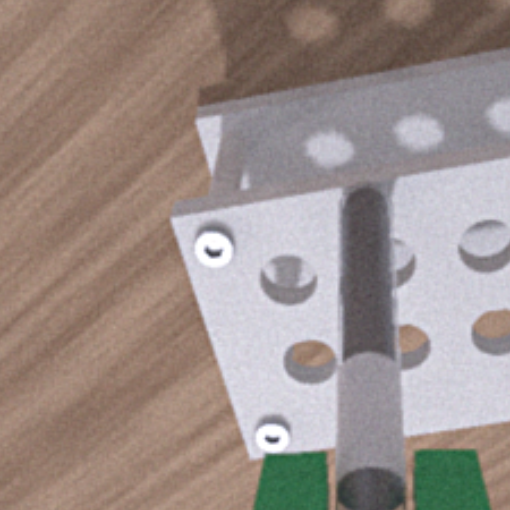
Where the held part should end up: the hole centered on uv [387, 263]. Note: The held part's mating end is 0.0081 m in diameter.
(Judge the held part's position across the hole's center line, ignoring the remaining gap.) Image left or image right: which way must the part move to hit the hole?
Image right
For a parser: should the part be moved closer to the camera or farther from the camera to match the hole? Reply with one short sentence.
It should be moved farther from the camera.
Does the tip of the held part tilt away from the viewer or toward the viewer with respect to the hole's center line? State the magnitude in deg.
Toward, 5°
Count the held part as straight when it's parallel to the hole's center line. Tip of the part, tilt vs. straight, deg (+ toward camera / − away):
5°
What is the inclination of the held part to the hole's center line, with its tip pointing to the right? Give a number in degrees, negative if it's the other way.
0
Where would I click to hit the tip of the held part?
(365, 202)
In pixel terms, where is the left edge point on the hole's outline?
(357, 264)
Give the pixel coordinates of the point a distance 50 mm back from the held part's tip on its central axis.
(370, 431)
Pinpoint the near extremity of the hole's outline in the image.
(386, 237)
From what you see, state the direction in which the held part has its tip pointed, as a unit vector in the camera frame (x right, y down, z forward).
[-0.01, -0.75, 0.66]
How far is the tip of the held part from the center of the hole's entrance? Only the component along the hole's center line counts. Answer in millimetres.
2.0 mm
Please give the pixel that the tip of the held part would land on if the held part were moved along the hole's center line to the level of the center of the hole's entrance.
(365, 196)
